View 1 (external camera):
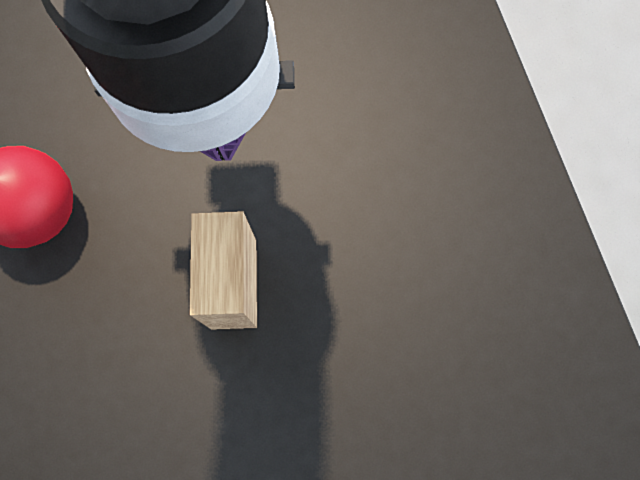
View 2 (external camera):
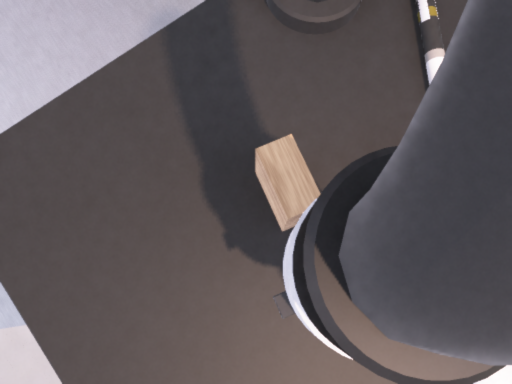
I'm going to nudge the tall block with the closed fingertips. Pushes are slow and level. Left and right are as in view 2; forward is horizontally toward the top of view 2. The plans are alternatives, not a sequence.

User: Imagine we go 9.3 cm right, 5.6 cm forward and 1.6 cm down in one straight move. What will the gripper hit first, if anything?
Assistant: The ball

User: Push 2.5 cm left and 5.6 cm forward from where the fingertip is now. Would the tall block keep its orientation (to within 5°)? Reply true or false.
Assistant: true

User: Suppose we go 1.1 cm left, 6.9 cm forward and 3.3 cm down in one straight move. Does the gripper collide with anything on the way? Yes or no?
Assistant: Yes

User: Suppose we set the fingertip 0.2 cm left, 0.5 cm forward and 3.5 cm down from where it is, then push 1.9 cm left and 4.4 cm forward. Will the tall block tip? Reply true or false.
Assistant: false
